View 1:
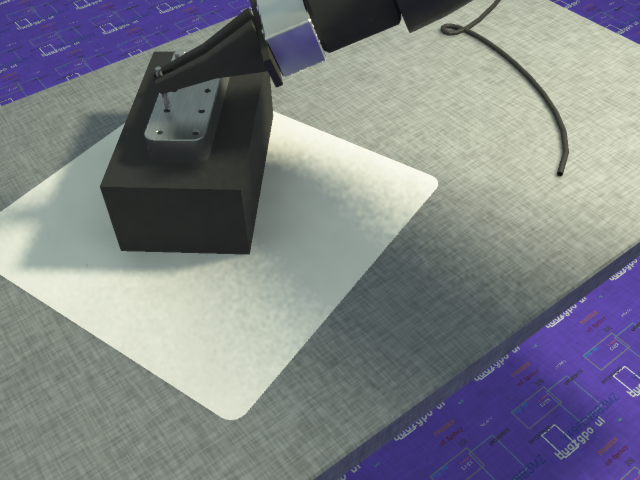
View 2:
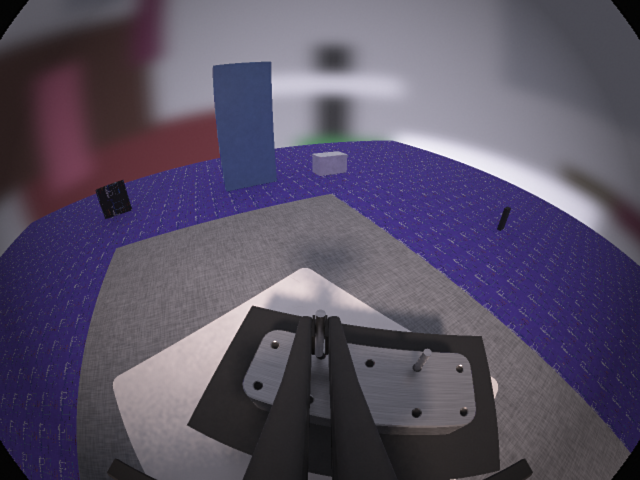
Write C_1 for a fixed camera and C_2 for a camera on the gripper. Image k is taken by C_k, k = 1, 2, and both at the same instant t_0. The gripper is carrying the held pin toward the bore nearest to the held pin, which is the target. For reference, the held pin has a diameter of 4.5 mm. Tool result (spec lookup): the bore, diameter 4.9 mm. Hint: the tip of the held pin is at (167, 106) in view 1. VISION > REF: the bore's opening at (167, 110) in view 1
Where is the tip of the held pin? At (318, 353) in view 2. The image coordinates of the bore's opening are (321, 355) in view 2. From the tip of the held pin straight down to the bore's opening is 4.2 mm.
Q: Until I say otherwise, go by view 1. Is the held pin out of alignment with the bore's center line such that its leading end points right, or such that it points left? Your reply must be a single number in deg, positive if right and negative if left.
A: 2

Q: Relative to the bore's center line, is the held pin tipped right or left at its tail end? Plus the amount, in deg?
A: left, 2°

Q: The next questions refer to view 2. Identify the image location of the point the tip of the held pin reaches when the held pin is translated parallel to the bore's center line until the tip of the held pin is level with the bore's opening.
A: (318, 357)

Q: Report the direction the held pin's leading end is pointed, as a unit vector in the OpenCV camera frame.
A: [-0.03, 0.86, 0.52]

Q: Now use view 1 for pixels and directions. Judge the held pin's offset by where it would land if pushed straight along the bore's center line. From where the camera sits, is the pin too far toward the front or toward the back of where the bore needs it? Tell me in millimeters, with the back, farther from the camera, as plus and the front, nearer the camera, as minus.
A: -1.4 mm

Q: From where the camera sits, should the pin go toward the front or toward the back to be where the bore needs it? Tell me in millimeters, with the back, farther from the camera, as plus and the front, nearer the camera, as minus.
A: +1.4 mm

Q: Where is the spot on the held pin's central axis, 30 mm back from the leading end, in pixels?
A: (159, 73)

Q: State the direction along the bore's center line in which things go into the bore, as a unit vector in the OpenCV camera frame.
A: [0.02, 0.69, 0.73]

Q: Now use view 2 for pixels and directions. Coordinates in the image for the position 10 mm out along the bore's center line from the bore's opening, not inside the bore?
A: (321, 346)

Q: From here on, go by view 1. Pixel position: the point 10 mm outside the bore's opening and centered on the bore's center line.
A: (164, 99)

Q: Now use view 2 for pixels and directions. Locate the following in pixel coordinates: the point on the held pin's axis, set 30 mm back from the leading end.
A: (320, 320)

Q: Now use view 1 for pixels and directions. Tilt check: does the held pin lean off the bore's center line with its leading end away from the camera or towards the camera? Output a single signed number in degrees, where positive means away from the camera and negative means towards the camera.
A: -2

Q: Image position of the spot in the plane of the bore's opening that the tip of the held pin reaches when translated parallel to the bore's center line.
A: (168, 111)

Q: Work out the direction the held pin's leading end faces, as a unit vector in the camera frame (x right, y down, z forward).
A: [0.06, 0.70, 0.71]

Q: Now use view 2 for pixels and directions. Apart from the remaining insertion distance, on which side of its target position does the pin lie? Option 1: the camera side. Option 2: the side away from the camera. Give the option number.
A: 1
